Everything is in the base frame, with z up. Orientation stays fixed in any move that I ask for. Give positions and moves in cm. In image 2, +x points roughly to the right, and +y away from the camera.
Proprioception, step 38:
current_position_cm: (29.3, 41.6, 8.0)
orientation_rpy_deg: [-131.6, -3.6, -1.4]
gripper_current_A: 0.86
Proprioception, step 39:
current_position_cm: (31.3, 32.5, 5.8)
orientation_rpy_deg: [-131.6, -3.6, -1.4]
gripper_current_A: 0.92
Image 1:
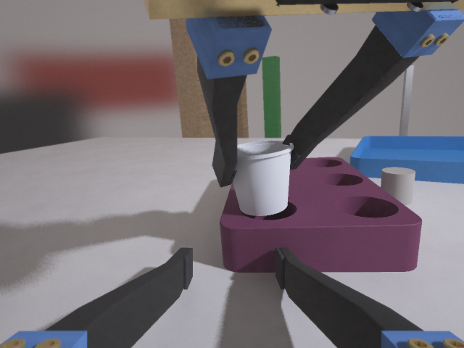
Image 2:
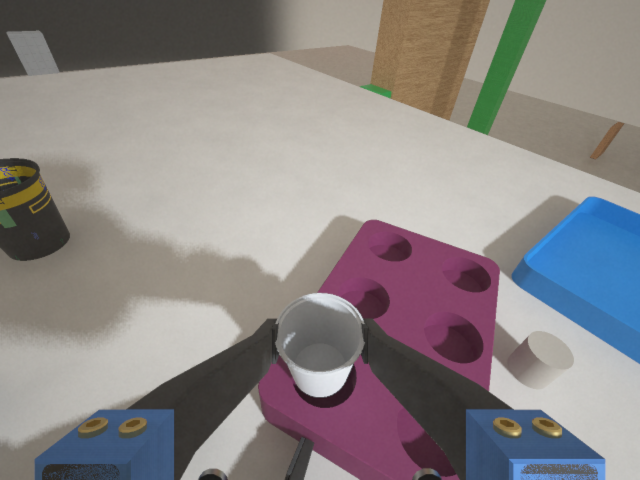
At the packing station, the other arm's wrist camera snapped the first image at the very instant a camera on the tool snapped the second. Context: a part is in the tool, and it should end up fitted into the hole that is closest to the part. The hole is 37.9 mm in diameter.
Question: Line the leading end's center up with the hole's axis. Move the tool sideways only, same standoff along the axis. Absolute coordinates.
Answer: (31.6, 32.3, 5.8)

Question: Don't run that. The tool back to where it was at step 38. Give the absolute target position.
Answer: (29.3, 41.6, 8.0)
